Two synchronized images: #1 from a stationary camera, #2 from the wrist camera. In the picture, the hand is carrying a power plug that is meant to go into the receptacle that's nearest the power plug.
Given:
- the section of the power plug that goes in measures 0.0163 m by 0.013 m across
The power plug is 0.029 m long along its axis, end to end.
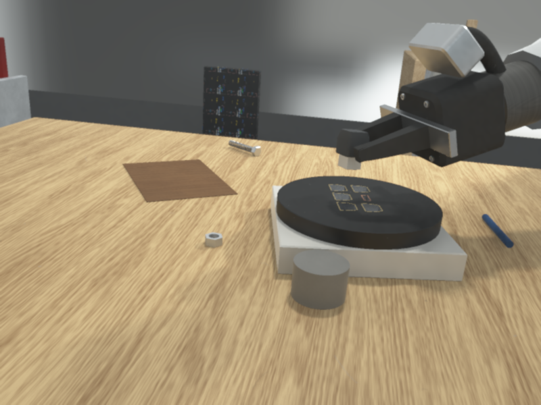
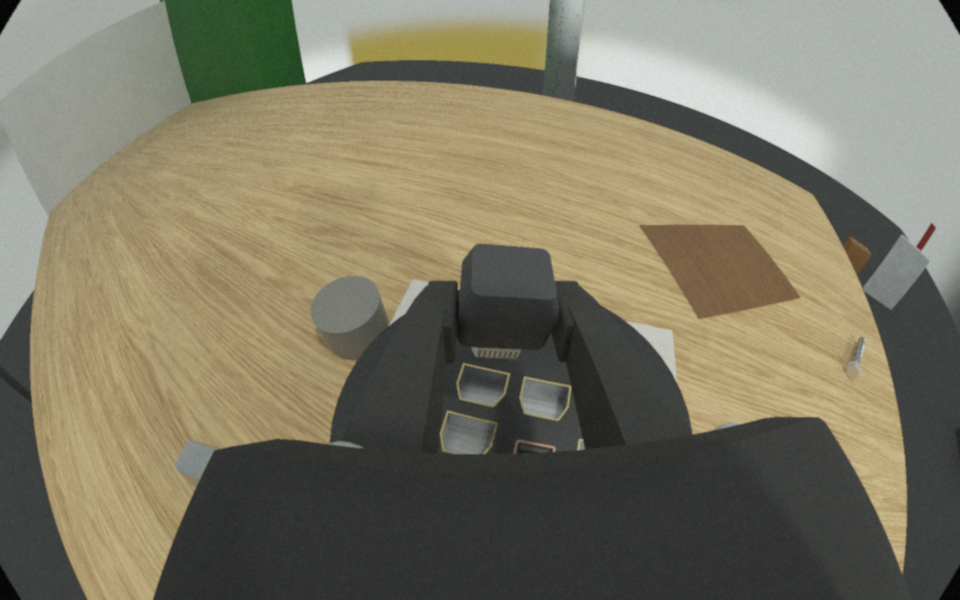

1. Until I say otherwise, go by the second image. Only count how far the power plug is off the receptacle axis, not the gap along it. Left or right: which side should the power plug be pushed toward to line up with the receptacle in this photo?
left
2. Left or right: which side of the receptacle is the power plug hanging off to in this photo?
right
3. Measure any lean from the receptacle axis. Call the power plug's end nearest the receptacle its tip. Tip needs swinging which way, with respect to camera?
Toward the camera.
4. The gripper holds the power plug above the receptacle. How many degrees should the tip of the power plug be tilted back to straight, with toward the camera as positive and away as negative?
+3°
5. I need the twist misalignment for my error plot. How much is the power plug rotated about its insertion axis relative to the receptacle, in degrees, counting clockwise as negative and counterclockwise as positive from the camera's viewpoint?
15°
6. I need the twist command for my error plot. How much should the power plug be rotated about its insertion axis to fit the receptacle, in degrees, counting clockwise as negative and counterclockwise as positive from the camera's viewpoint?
-15°
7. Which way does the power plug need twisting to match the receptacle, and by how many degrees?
Clockwise, 15°
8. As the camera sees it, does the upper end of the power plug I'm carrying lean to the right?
Yes
